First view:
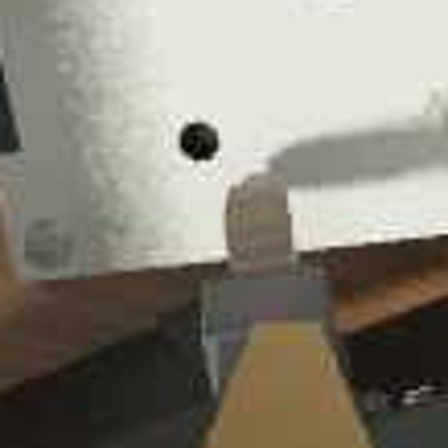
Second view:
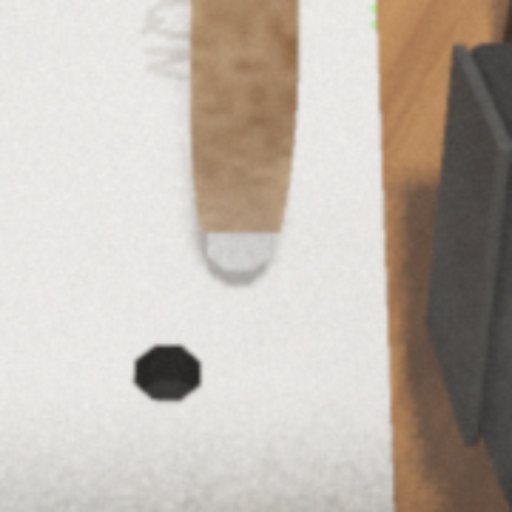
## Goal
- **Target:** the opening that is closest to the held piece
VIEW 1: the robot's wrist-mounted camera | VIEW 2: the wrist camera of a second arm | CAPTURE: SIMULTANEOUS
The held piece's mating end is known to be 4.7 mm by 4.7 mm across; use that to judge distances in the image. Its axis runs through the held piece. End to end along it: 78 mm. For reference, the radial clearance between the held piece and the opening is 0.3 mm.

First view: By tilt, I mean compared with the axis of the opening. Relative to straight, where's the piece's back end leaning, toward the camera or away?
It's leaning toward the camera.
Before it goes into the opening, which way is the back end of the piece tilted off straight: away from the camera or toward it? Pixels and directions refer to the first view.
The back end is tilted 2° toward the camera.
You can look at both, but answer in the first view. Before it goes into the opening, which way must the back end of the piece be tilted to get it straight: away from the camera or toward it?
The back end must be tilted 2° away from the camera.
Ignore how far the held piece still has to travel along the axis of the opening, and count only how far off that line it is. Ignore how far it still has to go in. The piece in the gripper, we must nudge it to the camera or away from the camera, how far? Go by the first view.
To the camera, 3 mm.
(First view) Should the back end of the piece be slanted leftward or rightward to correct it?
It should be slanted leftward.
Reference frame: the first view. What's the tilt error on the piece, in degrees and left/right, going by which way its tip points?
3° left
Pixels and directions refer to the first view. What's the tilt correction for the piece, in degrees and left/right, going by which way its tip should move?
3° right
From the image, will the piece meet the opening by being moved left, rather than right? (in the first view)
Yes
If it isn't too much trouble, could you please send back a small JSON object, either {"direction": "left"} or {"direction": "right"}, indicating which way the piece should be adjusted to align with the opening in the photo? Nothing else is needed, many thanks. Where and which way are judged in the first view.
{"direction": "left"}
